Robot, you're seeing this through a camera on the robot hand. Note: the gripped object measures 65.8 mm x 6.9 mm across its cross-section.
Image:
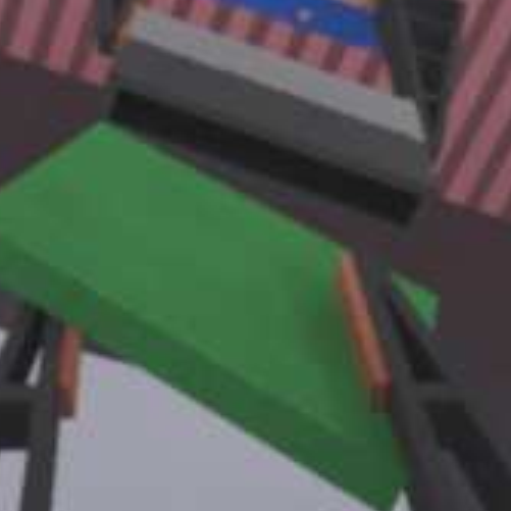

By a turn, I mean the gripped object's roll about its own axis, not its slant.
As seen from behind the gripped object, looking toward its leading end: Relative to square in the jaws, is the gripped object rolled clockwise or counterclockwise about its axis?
Clockwise
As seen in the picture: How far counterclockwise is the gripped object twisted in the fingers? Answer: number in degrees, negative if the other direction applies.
-21
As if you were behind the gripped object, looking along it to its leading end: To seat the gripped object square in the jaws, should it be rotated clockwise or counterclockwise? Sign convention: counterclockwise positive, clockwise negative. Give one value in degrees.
21
